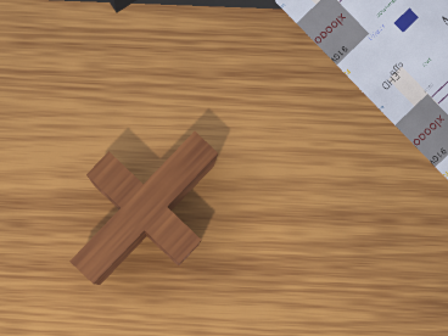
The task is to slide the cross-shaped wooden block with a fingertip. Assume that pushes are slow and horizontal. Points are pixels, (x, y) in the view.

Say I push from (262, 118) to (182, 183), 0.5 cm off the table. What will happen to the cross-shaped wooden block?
It slides along with almost no turn.
